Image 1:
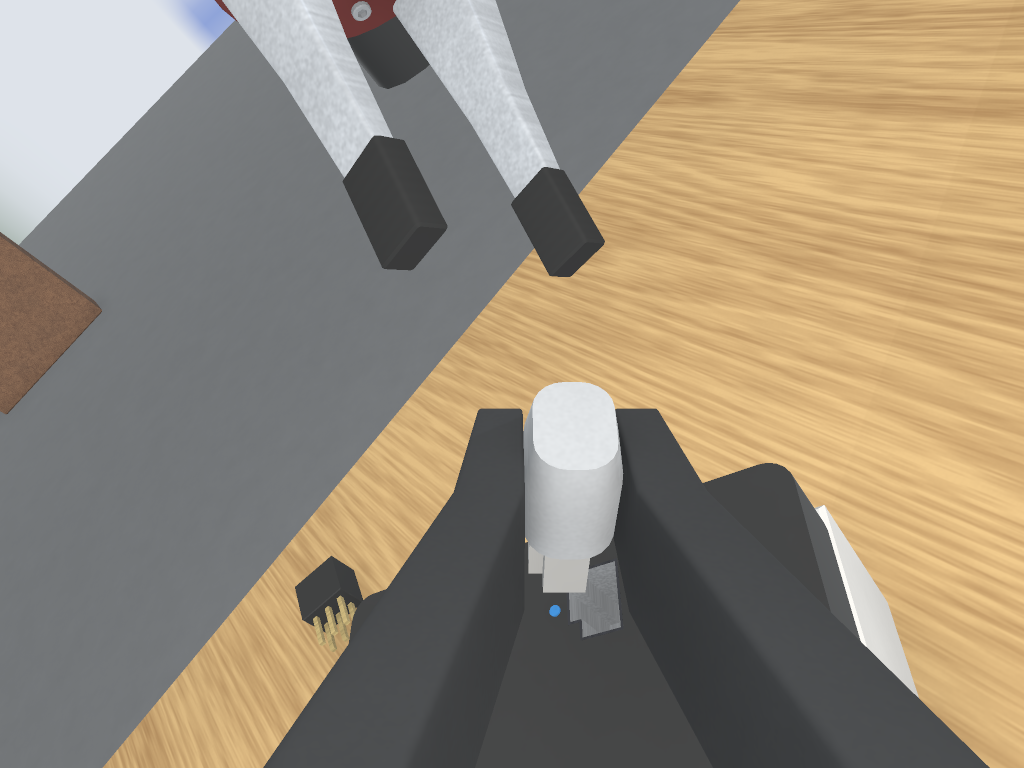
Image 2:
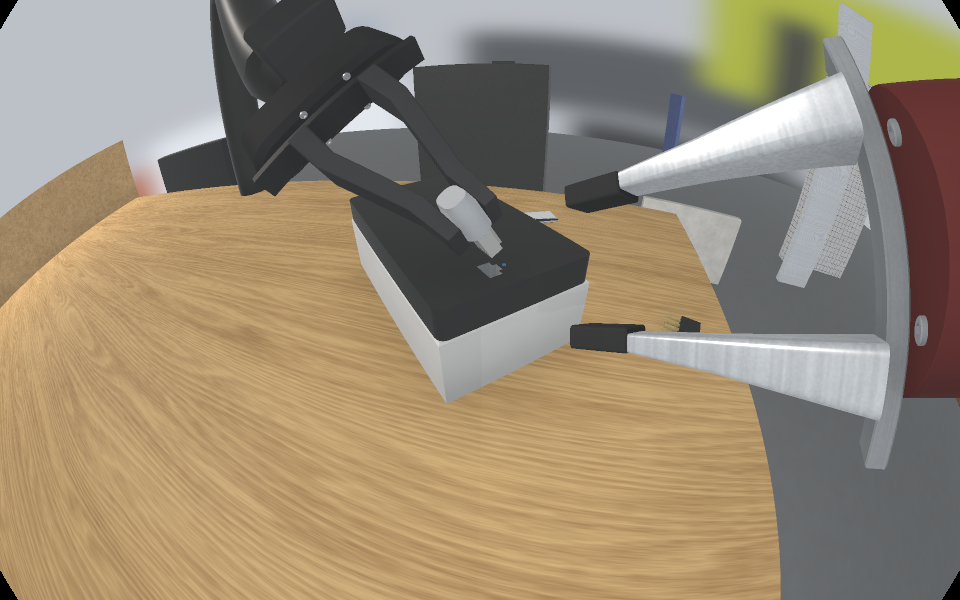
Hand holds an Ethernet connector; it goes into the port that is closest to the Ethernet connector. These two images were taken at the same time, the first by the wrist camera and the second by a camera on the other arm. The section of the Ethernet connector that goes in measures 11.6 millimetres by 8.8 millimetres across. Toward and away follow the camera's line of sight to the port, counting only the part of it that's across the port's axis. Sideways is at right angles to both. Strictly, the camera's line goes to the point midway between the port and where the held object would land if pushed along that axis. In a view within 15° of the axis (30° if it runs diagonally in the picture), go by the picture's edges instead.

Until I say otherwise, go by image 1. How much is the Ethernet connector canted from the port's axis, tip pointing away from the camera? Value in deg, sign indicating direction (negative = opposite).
+23

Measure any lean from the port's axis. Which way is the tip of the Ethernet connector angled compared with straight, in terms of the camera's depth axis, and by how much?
Away from the camera, 23°

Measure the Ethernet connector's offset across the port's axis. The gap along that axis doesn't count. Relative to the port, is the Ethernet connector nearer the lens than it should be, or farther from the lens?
Farther

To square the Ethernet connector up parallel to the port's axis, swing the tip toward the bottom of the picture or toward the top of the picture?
Up

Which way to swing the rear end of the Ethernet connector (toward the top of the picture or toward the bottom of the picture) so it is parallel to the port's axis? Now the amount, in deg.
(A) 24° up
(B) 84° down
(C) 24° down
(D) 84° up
C

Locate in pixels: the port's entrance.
(599, 598)

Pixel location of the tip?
(562, 560)

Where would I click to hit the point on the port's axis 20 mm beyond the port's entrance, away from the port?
(537, 546)

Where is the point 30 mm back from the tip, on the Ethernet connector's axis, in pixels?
(572, 445)

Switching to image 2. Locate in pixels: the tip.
(490, 248)

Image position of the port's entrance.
(489, 270)

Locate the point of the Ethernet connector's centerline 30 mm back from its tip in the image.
(456, 204)

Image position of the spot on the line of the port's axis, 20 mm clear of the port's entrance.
(489, 232)

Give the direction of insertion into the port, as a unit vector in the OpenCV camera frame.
[0.01, 0.79, 0.61]

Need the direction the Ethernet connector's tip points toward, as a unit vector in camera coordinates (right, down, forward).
[0.47, 0.49, 0.74]

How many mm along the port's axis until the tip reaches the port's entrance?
12.6 mm

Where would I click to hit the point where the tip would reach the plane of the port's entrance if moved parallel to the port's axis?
(490, 271)

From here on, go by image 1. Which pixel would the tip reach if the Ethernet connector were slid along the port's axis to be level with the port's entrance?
(600, 592)
